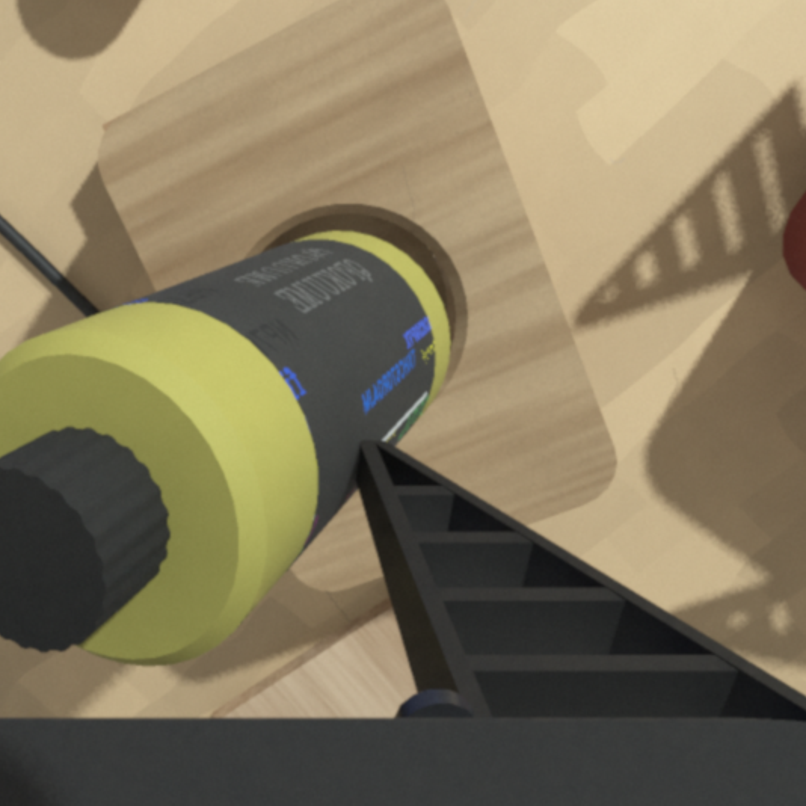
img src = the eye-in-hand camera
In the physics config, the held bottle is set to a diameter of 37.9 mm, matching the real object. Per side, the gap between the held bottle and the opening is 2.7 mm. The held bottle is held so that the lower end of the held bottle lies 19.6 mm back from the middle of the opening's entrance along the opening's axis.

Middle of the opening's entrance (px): (342, 326)
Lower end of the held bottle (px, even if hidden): (343, 338)
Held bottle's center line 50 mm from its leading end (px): (220, 423)
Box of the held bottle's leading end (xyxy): [254, 241, 440, 429]
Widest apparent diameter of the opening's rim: 225 px
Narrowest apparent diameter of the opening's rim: 215 px
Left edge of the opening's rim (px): (232, 323)
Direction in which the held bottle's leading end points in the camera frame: [0.48, -0.30, 0.83]
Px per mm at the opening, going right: 5.2
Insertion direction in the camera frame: [0.14, -0.31, 0.94]
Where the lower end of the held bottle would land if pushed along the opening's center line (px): (339, 316)
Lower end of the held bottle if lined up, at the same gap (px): (347, 350)
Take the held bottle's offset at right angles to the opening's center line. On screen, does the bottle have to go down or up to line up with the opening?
Down
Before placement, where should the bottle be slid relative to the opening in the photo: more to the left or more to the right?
It should be slid more to the right.
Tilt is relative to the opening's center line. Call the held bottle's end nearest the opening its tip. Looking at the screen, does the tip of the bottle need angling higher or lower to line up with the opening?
Lower
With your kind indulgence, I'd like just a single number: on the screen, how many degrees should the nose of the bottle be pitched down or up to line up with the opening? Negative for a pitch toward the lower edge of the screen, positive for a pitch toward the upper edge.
-2°
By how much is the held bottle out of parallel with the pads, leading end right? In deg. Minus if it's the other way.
29
